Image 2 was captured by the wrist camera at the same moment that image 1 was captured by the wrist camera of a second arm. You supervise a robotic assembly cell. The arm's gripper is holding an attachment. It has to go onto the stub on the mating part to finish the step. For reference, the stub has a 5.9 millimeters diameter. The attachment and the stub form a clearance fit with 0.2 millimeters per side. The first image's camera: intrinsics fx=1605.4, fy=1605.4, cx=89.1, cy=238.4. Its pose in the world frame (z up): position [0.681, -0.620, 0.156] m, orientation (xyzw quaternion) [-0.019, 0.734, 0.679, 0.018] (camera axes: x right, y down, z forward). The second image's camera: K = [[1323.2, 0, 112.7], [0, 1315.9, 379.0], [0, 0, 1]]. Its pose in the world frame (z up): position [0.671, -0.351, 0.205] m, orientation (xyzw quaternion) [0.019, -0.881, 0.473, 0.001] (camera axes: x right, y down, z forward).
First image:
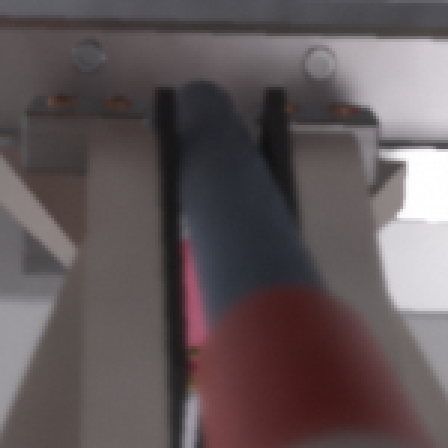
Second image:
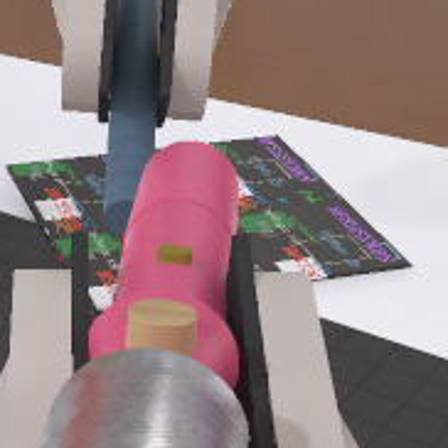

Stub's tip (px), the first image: (200, 115)
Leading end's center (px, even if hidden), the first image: (267, 224)
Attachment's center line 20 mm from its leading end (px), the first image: (228, 272)
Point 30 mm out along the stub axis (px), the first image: (184, 67)
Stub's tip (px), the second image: (128, 218)
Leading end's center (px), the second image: (189, 187)
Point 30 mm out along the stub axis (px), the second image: (119, 423)
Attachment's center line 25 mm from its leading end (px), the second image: (176, 264)
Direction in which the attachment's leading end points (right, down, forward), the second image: [0.10, -0.41, 0.91]
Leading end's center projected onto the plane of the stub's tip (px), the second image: (189, 157)
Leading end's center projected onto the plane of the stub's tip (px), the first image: (272, 237)
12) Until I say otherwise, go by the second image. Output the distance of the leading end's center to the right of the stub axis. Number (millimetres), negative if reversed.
7
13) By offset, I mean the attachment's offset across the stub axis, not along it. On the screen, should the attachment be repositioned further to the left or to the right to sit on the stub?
It should be repositioned further to the left.
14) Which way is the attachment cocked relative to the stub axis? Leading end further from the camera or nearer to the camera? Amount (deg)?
27 deg further
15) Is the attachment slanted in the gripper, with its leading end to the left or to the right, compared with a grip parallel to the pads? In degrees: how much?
8 deg right
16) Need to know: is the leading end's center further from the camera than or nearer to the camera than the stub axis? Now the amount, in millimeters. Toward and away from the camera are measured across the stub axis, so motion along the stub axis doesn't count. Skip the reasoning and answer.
10 mm nearer
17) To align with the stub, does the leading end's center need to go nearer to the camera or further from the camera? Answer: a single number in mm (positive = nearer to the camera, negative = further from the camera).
-10
